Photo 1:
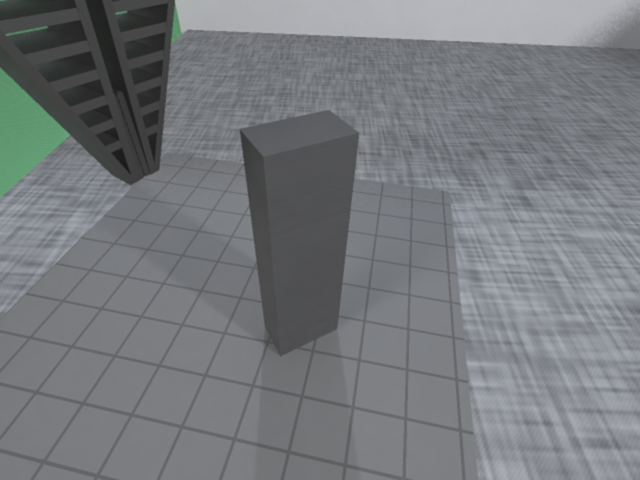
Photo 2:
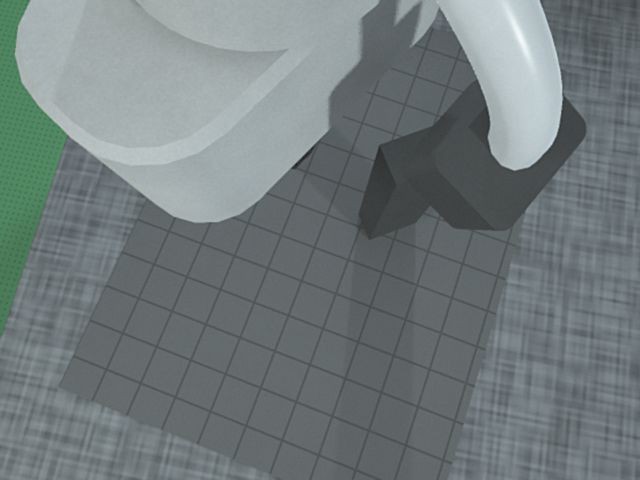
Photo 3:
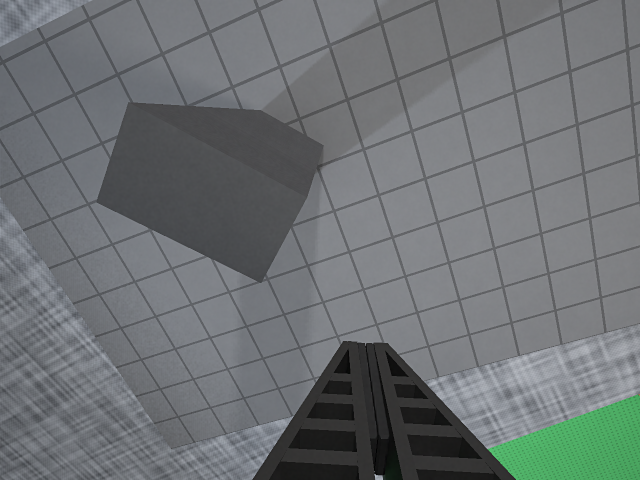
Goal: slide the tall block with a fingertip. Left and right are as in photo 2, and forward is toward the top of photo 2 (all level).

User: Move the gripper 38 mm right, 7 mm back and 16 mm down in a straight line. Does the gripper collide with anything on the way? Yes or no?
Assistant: Yes
